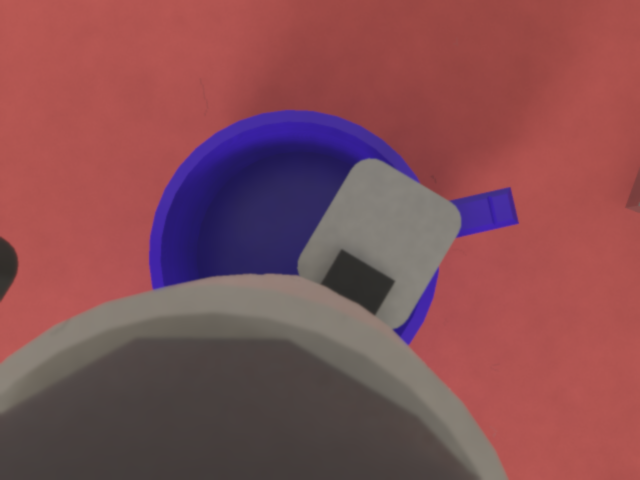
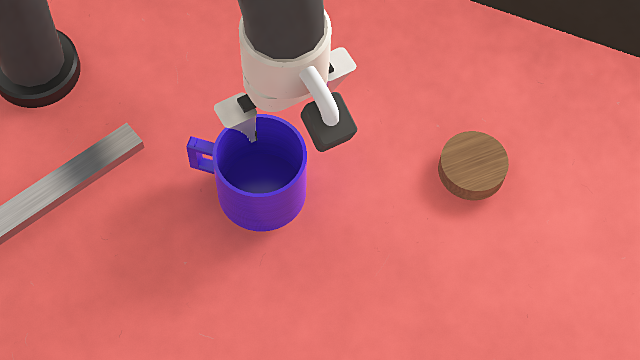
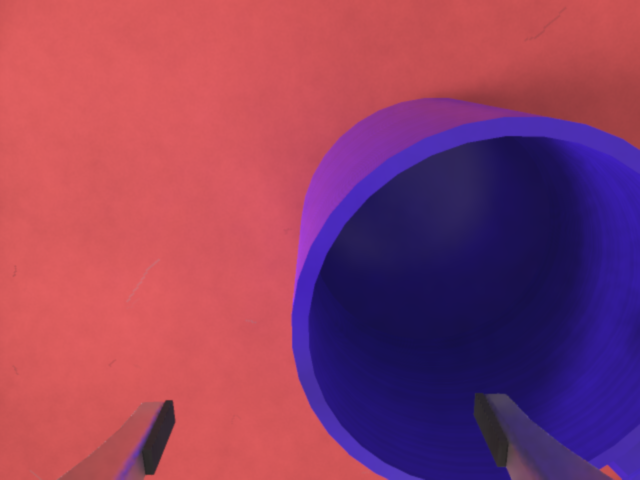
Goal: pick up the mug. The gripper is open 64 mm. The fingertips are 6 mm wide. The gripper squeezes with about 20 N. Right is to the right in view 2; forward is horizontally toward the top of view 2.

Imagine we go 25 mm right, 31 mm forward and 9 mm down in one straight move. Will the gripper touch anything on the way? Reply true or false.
true
